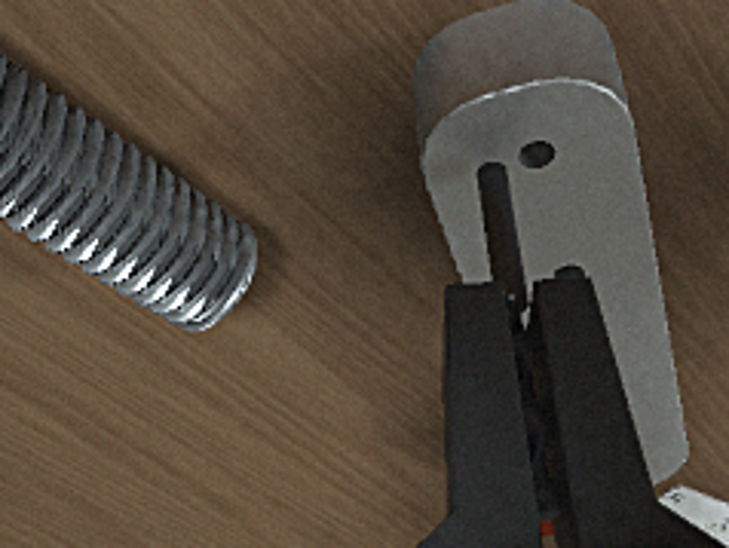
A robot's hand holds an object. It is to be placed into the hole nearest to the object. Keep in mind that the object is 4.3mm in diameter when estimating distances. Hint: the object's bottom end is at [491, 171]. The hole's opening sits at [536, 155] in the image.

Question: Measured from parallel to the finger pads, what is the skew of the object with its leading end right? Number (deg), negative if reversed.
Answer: 0
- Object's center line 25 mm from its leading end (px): [513, 308]
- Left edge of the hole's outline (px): [518, 158]
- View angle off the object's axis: 44 degrees
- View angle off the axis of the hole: 44 degrees
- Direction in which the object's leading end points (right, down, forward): [-0.05, -0.81, 0.58]
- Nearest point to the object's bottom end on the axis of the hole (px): [539, 167]
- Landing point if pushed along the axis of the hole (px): [489, 158]
